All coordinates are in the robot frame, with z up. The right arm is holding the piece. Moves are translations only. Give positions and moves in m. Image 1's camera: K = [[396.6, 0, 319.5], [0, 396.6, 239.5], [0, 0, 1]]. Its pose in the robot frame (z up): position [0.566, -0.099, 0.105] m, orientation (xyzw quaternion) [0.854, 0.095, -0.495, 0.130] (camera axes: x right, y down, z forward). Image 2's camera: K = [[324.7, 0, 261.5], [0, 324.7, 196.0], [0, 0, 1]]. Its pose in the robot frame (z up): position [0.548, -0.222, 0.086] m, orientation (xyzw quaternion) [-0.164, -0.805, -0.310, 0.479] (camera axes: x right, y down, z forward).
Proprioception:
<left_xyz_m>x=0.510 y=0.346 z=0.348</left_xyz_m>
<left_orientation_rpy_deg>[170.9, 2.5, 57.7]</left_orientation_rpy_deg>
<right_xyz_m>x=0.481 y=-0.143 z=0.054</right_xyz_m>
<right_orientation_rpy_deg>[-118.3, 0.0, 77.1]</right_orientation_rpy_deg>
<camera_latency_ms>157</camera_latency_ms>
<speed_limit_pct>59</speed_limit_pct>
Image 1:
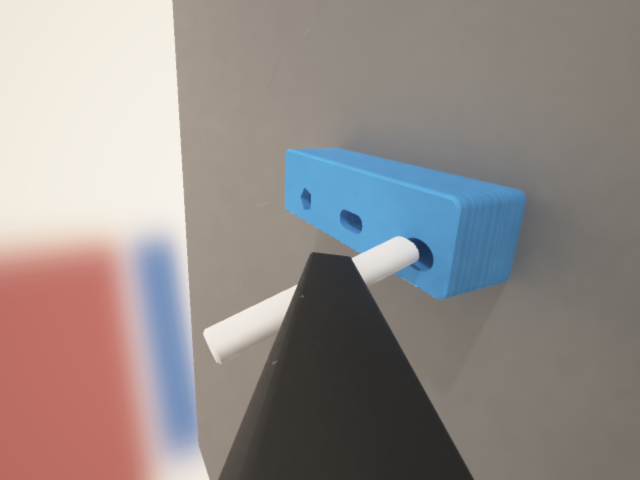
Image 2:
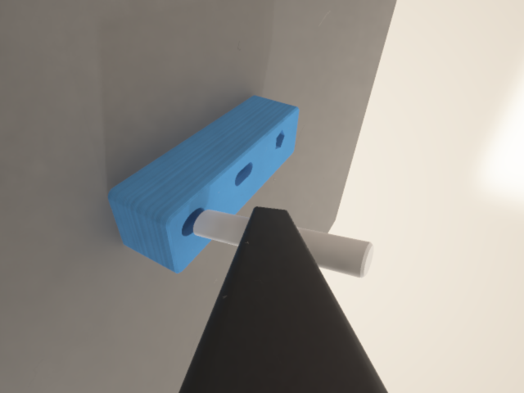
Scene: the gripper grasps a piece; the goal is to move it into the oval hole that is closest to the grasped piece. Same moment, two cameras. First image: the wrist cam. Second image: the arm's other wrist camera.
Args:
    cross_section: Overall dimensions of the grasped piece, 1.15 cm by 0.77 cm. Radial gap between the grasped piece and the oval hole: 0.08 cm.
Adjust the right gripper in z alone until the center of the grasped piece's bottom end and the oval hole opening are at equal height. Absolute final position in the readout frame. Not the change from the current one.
x=0.481 y=-0.143 z=0.052

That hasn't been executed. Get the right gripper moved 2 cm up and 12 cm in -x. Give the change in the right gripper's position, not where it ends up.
x=-0.120 y=0.000 z=0.020

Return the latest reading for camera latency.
157 ms
